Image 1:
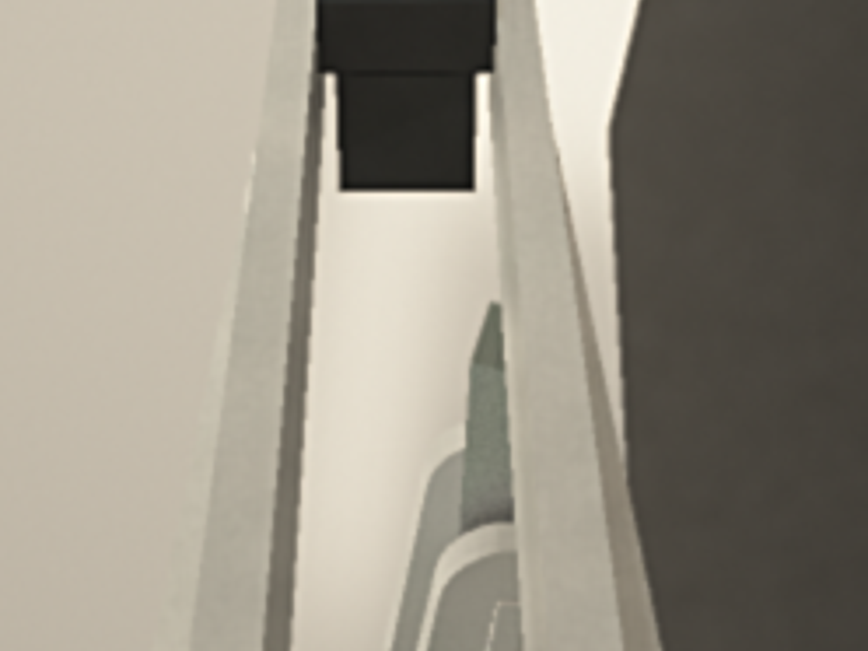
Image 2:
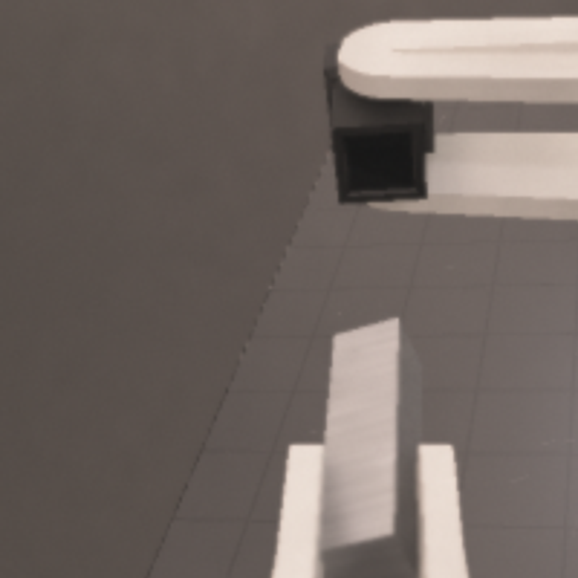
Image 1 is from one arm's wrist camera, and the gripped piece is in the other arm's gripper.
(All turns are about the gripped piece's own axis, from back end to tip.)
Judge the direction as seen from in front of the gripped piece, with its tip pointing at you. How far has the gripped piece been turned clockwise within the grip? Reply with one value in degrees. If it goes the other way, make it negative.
21
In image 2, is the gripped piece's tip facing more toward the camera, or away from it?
Away
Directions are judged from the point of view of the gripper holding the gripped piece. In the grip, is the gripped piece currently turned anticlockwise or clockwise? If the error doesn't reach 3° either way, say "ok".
Anticlockwise
